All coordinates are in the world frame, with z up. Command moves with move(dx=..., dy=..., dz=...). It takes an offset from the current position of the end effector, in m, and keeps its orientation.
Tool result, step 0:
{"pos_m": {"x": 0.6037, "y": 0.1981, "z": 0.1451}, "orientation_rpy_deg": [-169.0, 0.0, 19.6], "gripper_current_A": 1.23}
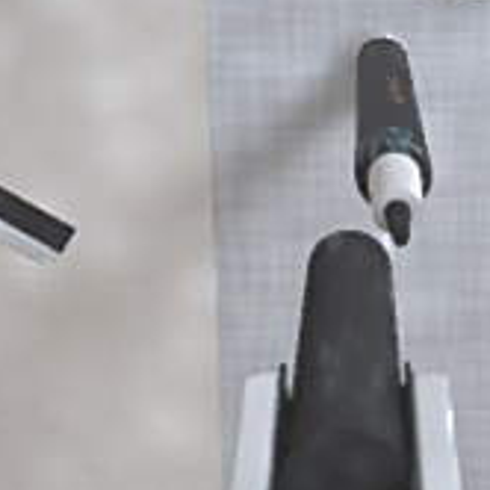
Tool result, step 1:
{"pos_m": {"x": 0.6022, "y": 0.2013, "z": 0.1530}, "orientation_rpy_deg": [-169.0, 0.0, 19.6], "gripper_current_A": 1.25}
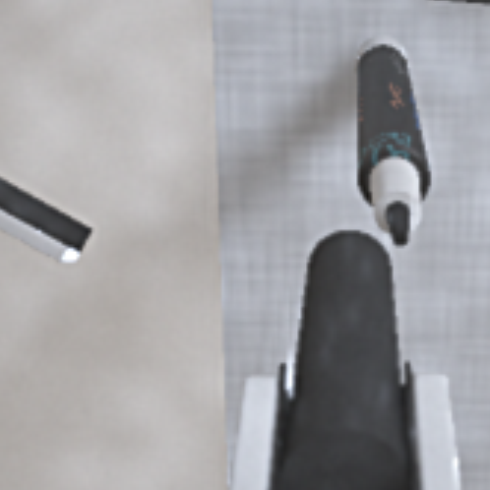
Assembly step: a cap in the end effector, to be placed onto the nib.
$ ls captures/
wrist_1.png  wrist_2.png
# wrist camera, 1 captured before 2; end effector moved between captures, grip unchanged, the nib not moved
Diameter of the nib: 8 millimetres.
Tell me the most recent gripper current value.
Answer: 1.25 A
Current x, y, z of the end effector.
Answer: {"x": 0.6022, "y": 0.2013, "z": 0.1530}
